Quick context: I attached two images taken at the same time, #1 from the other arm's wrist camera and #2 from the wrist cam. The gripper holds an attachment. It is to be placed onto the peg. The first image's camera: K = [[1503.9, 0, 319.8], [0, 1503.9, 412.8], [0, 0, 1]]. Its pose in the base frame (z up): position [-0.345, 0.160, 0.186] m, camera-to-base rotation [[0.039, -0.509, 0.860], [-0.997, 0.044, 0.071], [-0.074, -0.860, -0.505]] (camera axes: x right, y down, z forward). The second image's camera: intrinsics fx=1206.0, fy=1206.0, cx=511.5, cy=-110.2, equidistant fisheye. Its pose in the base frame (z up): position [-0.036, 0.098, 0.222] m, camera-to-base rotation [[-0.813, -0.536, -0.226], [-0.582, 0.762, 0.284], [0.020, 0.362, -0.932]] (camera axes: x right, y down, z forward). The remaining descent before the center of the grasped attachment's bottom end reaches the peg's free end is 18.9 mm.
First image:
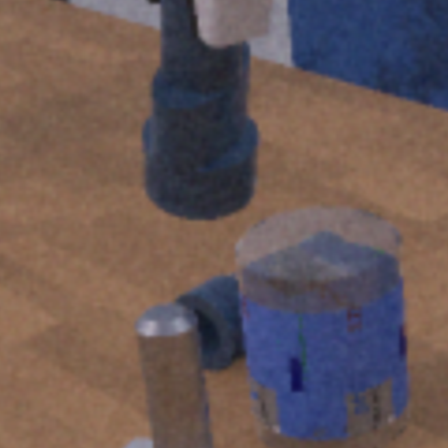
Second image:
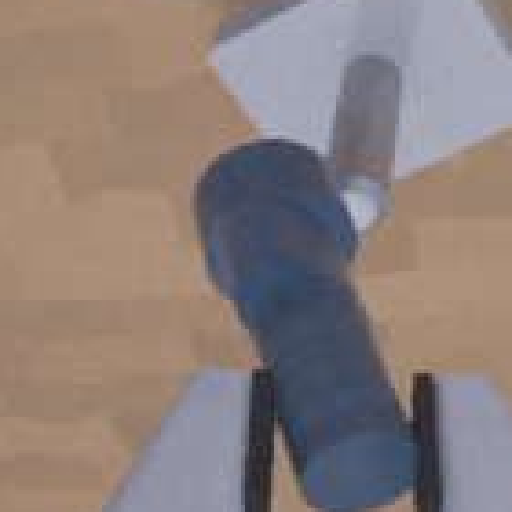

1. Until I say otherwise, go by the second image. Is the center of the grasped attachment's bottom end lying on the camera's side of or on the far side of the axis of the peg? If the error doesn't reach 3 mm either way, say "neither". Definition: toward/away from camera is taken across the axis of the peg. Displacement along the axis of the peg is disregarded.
camera's side

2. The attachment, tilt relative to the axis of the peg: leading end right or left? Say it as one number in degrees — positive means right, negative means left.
-20.0
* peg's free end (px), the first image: (164, 312)
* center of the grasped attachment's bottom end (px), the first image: (200, 184)
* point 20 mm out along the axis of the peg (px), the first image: (150, 216)
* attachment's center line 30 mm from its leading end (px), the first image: (202, 55)
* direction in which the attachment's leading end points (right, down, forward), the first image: [-0.07, 0.66, 0.75]
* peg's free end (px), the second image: (351, 211)
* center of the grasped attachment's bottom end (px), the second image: (264, 198)
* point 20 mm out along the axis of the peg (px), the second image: (340, 287)
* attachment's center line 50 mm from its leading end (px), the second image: (351, 448)
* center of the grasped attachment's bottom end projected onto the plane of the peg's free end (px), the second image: (282, 130)
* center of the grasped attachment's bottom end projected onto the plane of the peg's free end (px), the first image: (210, 271)

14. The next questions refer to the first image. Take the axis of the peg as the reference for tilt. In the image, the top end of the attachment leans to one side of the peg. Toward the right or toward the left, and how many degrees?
Toward the right, 5.6°

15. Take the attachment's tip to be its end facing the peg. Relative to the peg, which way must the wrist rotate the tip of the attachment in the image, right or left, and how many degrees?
Right, 5.6 degrees
